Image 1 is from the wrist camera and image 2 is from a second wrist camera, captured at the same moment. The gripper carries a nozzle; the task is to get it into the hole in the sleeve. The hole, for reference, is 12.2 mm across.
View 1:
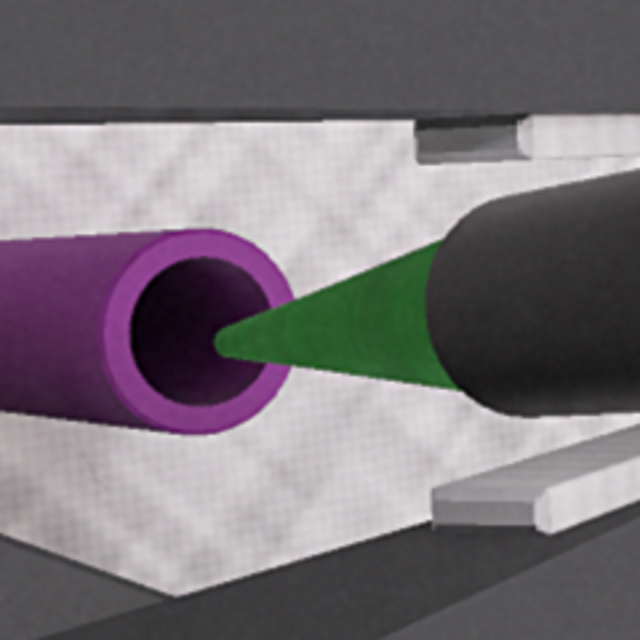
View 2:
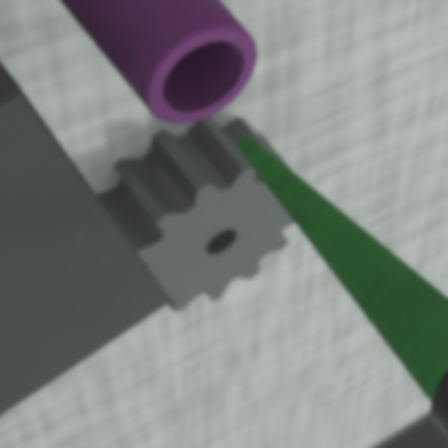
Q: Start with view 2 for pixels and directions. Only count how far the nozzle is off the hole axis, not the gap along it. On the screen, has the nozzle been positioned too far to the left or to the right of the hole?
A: It has been positioned too far to the left.
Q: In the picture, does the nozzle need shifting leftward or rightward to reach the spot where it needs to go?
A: It needs shifting rightward.
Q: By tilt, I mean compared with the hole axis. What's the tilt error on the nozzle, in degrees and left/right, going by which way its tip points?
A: 4° left
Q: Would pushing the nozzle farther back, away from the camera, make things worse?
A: No
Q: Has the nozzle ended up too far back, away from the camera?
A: No
